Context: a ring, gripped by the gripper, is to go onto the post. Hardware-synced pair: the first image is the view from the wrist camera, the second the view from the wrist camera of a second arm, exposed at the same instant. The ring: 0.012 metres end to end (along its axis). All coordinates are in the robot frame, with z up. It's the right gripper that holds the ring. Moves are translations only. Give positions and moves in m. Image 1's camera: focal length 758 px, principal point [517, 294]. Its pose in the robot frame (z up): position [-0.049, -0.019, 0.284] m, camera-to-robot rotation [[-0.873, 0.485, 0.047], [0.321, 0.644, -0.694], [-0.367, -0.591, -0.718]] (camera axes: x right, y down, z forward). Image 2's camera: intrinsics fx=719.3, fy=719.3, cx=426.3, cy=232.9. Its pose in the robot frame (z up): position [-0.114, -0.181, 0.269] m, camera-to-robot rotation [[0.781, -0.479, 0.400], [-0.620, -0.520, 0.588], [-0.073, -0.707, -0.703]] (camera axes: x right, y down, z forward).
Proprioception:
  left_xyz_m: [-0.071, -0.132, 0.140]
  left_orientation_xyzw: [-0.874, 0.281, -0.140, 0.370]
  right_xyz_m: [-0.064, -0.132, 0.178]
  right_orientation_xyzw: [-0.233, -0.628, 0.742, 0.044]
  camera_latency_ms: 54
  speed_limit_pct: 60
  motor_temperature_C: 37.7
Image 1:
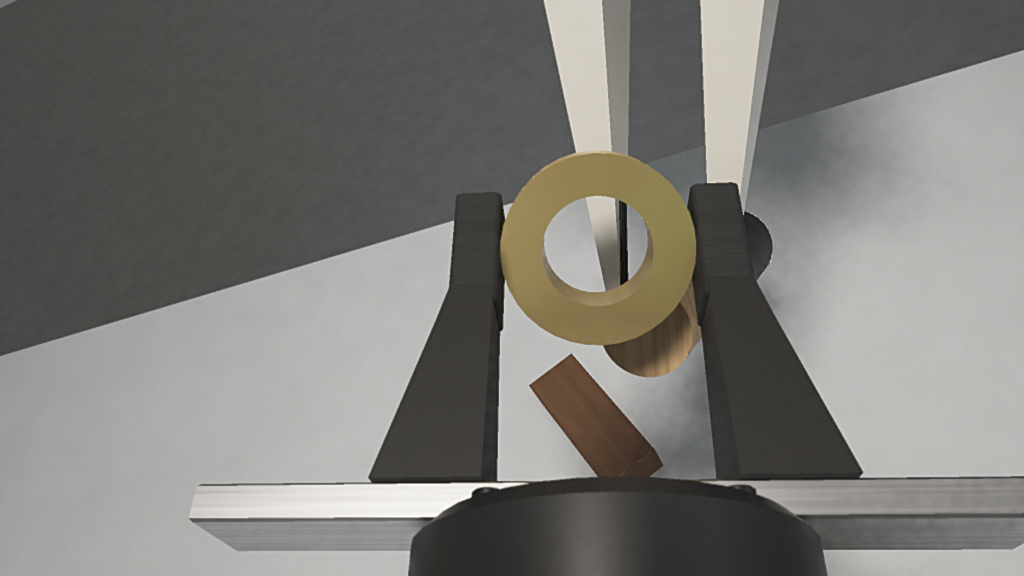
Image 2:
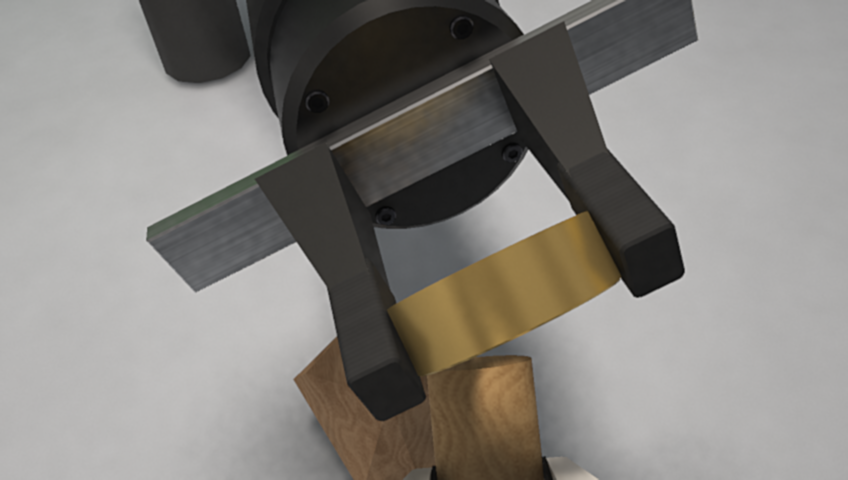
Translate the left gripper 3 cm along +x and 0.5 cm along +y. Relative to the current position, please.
[0.030, 0.005, 0.000]
